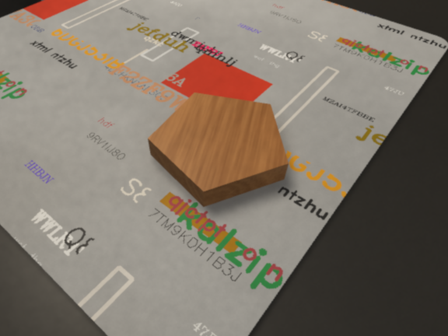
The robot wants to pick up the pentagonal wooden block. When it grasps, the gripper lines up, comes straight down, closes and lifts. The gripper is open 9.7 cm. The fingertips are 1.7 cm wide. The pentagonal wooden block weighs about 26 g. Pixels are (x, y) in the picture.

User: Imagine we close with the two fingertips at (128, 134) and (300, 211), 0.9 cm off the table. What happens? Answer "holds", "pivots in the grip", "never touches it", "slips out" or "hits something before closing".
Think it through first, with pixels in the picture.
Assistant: Way in: clear.
The fingers overlap it by 0.4 cm from their tips.
Width at the pads: 5.7 cm
Once gripped, the pads press on it about 20° from head-on.
Weight: about 26 g
Center of mass: (220, 142), 2.1 cm horizontally from the middle of where it's gripped
The pads can hold that.
Answer: holds
